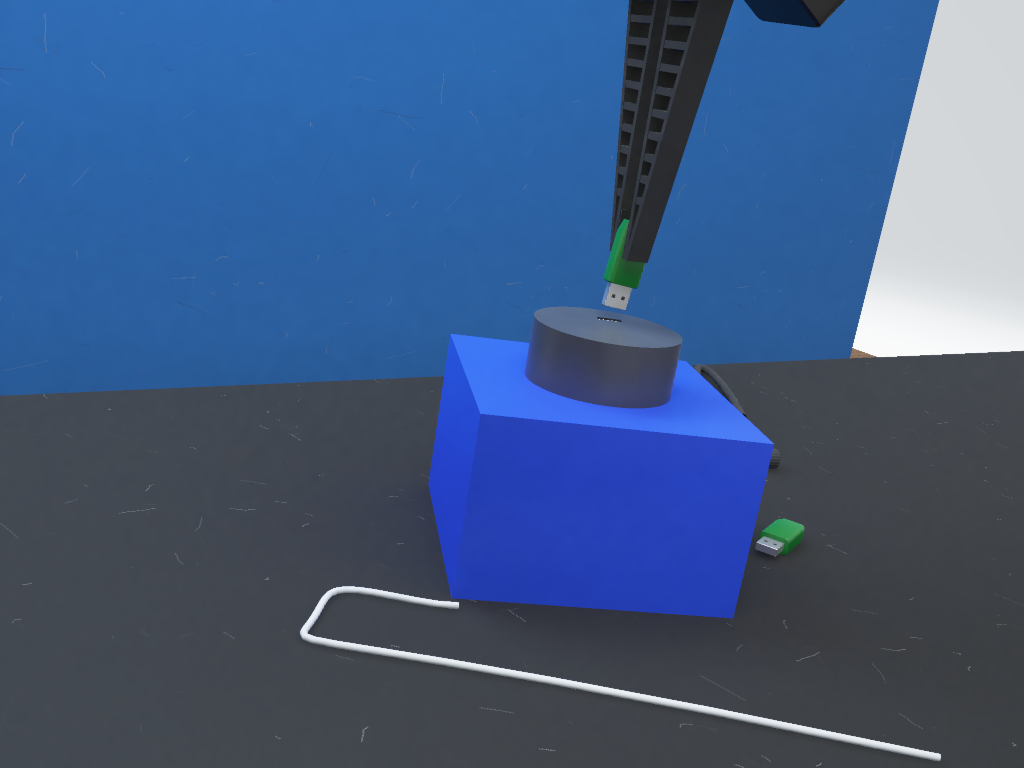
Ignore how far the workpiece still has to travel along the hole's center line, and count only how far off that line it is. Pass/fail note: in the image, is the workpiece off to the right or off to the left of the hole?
Off to the right

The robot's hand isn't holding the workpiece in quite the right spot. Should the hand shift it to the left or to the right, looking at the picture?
It should shift it to the left.

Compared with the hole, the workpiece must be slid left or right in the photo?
Left

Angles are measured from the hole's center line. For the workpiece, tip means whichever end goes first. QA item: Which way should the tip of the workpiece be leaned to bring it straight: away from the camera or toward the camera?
The tip should be leaned 5.1° away from the camera.

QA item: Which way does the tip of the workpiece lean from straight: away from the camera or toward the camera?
The tip leans 5.1° toward the camera.

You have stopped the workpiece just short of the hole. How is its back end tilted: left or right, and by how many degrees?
Right, 6.0°

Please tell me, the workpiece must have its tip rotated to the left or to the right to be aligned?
To the right.
